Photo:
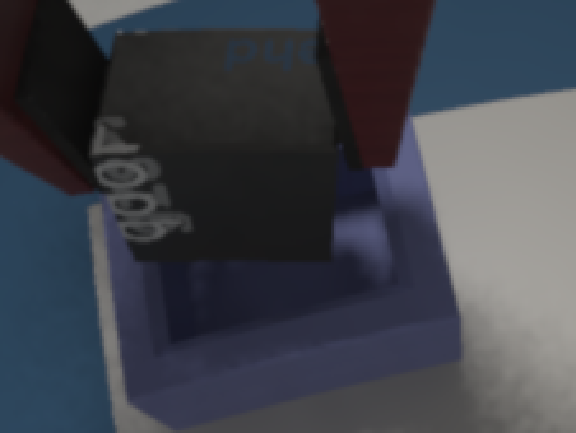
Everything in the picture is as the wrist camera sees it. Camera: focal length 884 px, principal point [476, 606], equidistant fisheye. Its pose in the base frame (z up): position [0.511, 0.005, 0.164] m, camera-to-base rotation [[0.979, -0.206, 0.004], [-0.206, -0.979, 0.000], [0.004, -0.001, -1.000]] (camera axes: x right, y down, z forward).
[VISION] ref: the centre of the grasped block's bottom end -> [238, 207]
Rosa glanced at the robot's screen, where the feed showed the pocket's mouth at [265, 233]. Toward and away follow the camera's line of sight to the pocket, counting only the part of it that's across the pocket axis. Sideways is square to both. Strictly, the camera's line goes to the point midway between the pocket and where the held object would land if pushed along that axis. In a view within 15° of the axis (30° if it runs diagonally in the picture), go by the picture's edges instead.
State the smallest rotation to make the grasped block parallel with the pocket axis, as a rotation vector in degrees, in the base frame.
[1, -10, 0]
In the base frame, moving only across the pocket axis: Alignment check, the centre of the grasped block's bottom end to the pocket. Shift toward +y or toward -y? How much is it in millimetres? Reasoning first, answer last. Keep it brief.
Move to the right ≈ 1.4 mm, along [0.95, 0.31, 0.00]
Move further from the camera ≈ -3.8 mm, along [-0.31, 0.95, 0.00]
y: 1.4 × 0.31 + -3.8 × 0.95 = -3.2 mm
Answer: 3.2 mm -y
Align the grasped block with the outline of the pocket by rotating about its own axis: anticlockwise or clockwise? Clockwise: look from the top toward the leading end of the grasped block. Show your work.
Across its leading end, its midline runs from [148, 208] to [329, 209]
Matched to the pocket, that would run from [147, 226] to [328, 191]
So it's rolled about 13° clockwise
Answer: anticlockwise
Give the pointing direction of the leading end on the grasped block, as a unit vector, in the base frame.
[-0.18, -0.01, -0.98]
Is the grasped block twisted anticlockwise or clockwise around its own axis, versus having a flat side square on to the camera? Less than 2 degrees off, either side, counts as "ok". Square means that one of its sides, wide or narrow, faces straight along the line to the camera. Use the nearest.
clockwise
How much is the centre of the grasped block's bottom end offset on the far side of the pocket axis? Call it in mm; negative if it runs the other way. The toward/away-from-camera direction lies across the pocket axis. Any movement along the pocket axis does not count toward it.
3.8
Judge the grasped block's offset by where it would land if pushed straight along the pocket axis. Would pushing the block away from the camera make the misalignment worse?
Yes
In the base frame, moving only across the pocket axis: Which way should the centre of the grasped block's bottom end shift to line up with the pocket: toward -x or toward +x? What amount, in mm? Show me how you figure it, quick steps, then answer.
Move to the right ≈ 1.4 mm, along [0.95, 0.31, 0.00]
Move further from the camera ≈ -3.8 mm, along [-0.31, 0.95, 0.00]
x: 1.4 × 0.95 + -3.8 × -0.31 = 2.5 mm
Answer: 2.5 mm +x
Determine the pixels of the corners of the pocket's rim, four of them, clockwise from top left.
[145, 195], [364, 135], [397, 279], [165, 340]
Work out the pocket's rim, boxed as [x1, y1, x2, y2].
[145, 135, 397, 340]
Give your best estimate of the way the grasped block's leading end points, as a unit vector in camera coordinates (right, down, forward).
[-0.18, 0.05, 0.98]
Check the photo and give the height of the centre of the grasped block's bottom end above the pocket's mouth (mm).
3.6
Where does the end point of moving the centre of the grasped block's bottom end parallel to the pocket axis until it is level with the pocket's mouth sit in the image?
[244, 218]
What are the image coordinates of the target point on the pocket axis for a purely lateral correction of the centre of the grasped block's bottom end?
[259, 222]
